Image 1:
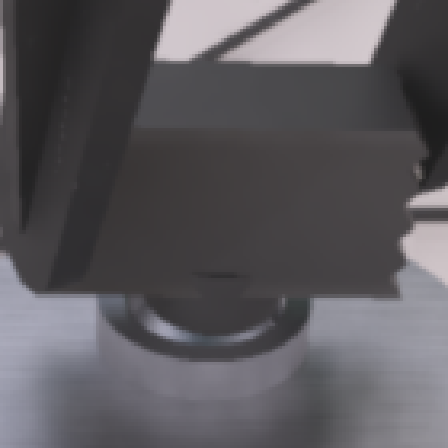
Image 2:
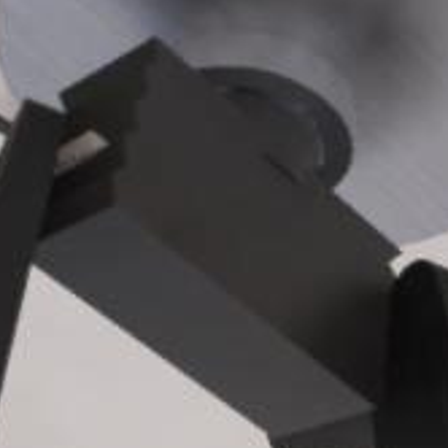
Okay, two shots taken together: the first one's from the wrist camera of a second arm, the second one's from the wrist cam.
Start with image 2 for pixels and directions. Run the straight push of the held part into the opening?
Not yet. Move the held part 1.0 mm to the far side. Then guide it straight in.
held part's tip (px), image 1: (210, 297)
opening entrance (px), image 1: (204, 296)
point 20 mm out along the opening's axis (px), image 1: (213, 160)
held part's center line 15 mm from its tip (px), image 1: (219, 196)
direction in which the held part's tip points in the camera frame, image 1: [-0.06, 0.71, 0.71]
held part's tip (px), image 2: (243, 139)
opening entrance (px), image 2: (244, 142)
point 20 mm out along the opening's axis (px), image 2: (219, 271)
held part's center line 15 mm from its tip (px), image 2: (223, 232)
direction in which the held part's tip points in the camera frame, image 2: [0.17, -0.66, 0.73]
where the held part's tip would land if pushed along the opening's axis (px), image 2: (244, 137)
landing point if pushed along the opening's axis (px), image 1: (210, 299)
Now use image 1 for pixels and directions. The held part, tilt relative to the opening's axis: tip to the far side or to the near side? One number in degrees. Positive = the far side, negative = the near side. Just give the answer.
0
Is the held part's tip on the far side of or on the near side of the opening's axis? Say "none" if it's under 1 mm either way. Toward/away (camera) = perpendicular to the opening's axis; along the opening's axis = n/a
none
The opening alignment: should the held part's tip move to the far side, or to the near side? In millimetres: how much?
0.5 mm to the far side
